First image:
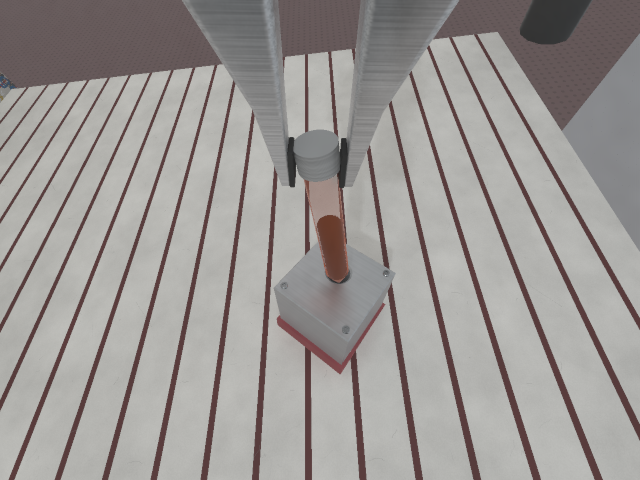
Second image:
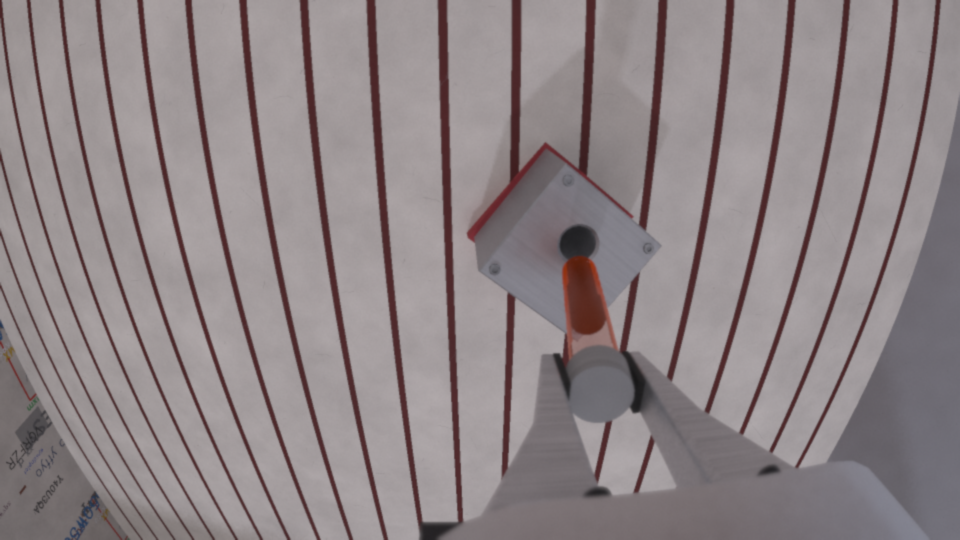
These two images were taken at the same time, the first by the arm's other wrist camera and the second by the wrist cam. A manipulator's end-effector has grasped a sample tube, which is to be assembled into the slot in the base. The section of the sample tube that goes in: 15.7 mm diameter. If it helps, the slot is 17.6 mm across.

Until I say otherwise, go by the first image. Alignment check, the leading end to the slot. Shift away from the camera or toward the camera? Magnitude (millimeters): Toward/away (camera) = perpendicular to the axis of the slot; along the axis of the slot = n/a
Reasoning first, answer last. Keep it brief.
The first image: leading end at (338, 280), slot at (338, 271)
The second image: leading end at (577, 262), slot at (578, 245)
Let g be the gap along the axis, d the offset away from the first image's camera, and s the offset to the right in the first image
s ≈ 0.9 mm
In the first image it looks -5.7 mm out along the axis: 0.53 g + 0.85 d = -5.7
In the second image it looks 6.2 mm out along the axis: 0.37 g - 0.62 d + 0.69 s = 6.2
Solving: g = 1.9 mm, d = -7.9 mm
Answer: away, 7.9 mm
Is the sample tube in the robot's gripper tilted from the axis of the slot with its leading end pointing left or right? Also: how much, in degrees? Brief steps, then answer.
Leading end at (338, 280)
50 mm back along its center line: (331, 237)
If it were straight, that would be at (344, 236)
The difference has a component of 13.4 px left
At about 1.75 px/mm, that's 13.4 / 1.75 = 7.7 mm
Its rear end leans asin(7.7 / 50) = 9° that way, so its leading end points right
Answer: right, 9°
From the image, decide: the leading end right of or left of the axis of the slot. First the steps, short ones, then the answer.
Leading end at (338, 280), slot at (338, 271)
Gap along the axis ≈ 1.8 mm
Pushed straight in, it lands at (338, 281)
Its miss has a component of 1.3 px right
Scale that way ≈ 1.38 px/mm
Offset = 1.3 / 1.38 = 0.9 mm
Answer: right
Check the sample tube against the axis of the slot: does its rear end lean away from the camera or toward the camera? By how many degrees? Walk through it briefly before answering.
Leading end at (338, 280)
50 mm back along its center line: (331, 237)
If it were straight, that would be at (344, 236)
The difference has a component of 1.8 px toward the camera
At about 1.36 px/mm, that's 1.8 / 1.36 = 1.3 mm
Its rear end leans asin(1.3 / 50) = 1° that way, so its leading end points away from the camera
Answer: toward, 1°
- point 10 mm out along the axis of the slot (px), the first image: (339, 264)
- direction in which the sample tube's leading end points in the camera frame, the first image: [0.14, 0.60, 0.79]
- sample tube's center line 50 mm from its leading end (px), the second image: (585, 305)
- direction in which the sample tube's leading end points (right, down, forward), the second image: [0.12, -0.33, 0.94]
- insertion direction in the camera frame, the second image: [-0.04, -0.33, 0.94]
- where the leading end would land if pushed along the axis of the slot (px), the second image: (576, 261)
